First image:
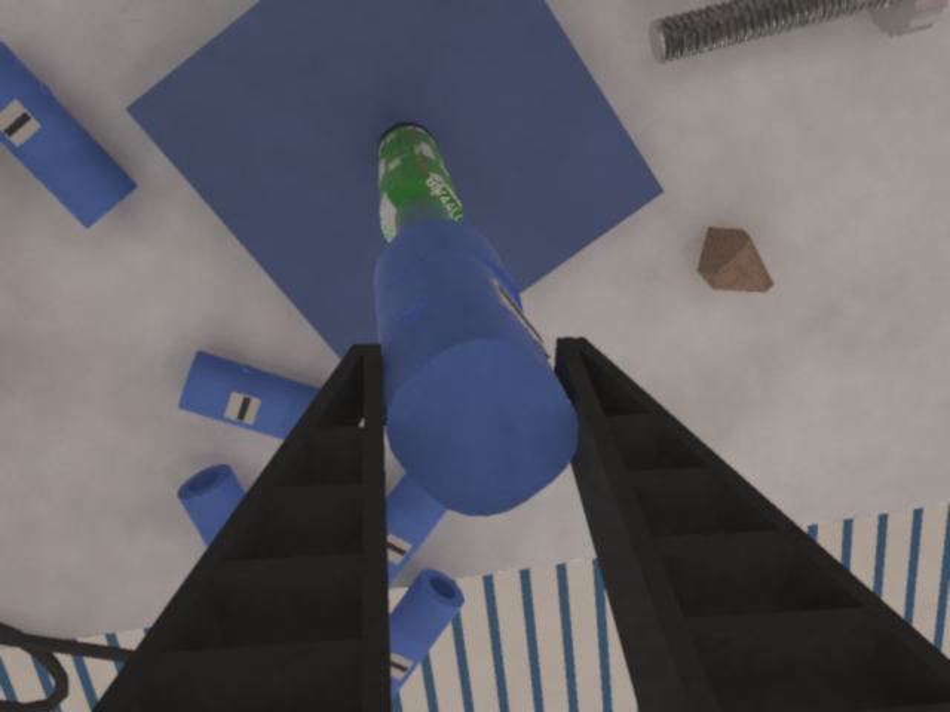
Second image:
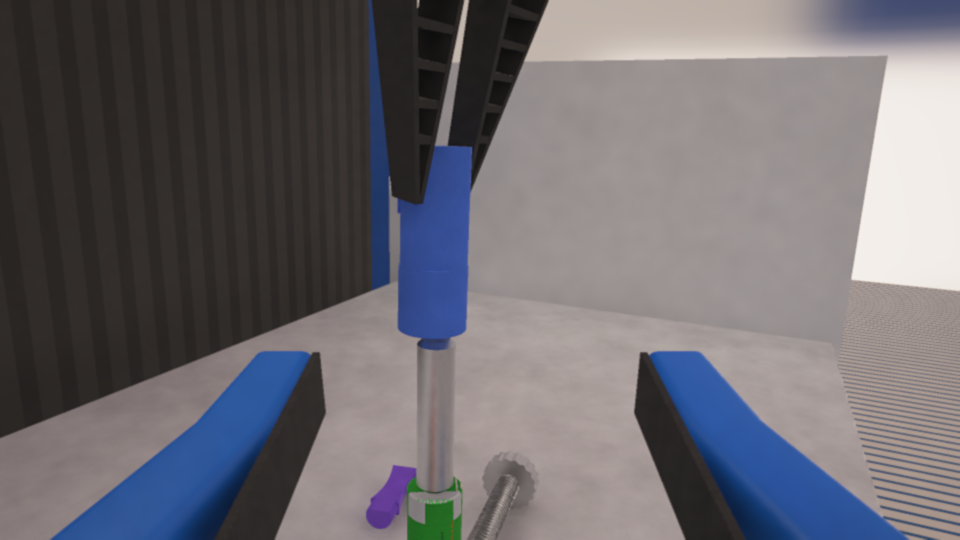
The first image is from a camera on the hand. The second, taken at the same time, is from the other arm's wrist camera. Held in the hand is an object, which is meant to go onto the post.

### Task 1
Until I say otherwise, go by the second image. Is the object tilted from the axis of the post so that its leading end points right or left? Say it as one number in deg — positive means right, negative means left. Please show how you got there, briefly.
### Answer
Leading end at (432, 328)
50 mm back along its center line: (435, 187)
If it were straight, that would be at (433, 187)
The difference has a component of 2.0 px right
At about 2.95 px/mm, that's 2.0 / 2.95 = 0.7 mm
Its tail end leans asin(0.7 / 50) = 1° that way, so its leading end points left
=> -1

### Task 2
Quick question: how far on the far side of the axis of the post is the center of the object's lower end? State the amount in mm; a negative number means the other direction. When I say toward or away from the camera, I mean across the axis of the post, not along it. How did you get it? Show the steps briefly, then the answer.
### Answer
The second image: leading end at (432, 328), post at (436, 338)
The first image: leading end at (438, 281), post at (436, 287)
Let g be the gap along the axis, d the offset away from the second image's camera, and s the offset to the right in the second image
s ≈ -1.6 mm
In the second image it looks 3.5 mm out along the axis: 0.94 g + 0.33 d = 3.5
In the first image it looks 0.6 mm across the axis (right is positive): 0.92 d + 0.4 s = 0.6
Solving: g = 3.3 mm, d = 1.3 mm
=> 1.3

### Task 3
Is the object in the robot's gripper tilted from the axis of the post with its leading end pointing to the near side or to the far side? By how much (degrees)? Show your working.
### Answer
If it were straight, the object would be seen about 72° from end-on
It's seen about 73° from end-on
Its tail end leans 73 - 72 = 1° to the far side, so its leading end points to the near side
=> Near side, 1°
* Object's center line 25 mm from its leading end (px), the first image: (452, 326)
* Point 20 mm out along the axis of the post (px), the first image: (444, 321)
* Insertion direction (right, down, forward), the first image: [-0.10, -0.37, 0.92]
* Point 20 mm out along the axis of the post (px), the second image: (437, 283)
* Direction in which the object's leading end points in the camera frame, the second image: [-0.04, 0.98, 0.21]
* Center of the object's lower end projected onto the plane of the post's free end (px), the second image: (432, 337)
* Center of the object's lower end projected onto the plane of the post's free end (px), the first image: (437, 276)

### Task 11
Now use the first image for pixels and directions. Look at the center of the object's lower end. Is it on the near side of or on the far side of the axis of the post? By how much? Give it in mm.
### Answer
Near side, 2.0 mm

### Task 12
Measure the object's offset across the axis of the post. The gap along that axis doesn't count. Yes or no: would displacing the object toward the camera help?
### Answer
No

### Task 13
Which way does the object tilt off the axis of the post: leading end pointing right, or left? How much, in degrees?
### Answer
Left, 1°
